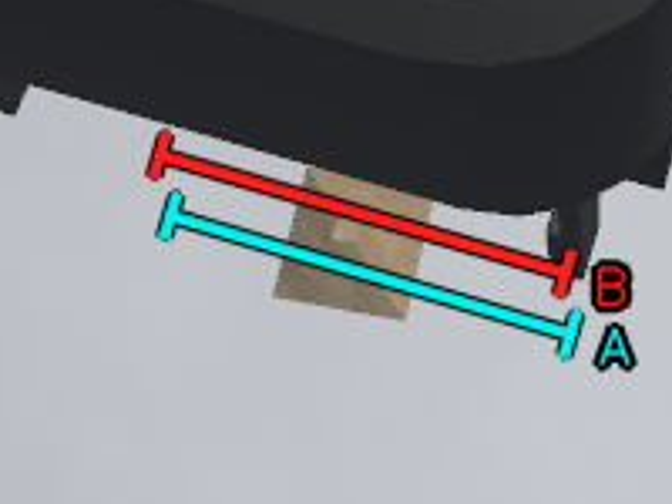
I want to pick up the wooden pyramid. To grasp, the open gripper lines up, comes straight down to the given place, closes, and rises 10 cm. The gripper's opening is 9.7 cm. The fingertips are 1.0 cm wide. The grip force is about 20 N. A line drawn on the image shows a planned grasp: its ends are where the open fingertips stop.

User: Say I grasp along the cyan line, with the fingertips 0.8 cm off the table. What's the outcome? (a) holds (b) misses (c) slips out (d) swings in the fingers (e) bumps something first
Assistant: c
